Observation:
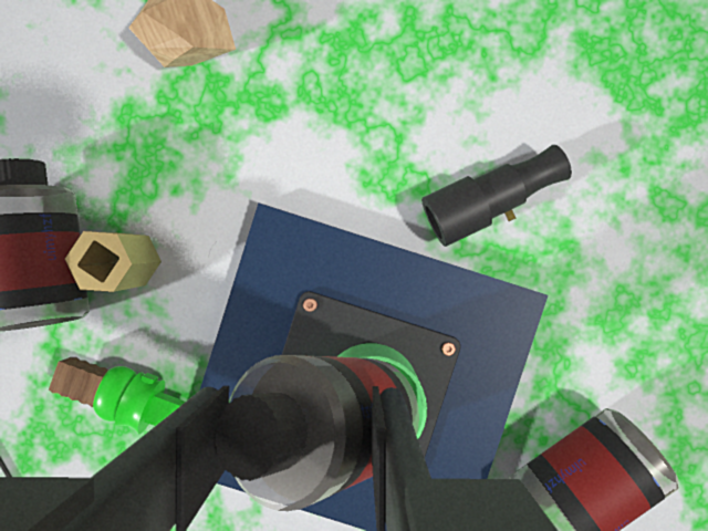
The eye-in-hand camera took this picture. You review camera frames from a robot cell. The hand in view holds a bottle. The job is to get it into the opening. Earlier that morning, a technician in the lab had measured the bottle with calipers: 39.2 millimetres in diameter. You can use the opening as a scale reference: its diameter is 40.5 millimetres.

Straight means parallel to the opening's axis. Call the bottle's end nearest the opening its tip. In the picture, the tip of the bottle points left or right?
right
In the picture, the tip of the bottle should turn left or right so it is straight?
left
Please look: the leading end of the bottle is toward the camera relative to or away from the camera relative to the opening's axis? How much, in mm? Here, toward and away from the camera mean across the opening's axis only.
4.3 mm toward
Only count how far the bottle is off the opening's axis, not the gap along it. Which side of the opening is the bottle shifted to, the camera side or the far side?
The camera side, 4.3 mm.
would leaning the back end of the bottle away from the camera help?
yes
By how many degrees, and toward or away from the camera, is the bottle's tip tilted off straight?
16.6 degrees, away from the camera.
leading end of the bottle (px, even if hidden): (370, 413)
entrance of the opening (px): (372, 410)
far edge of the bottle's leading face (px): (368, 464)
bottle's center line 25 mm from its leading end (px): (336, 419)
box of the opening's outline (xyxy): [321, 360, 423, 460]
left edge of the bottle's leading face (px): (328, 415)
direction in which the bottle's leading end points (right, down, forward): [0.45, 0.19, 0.87]
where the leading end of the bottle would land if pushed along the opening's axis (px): (369, 399)
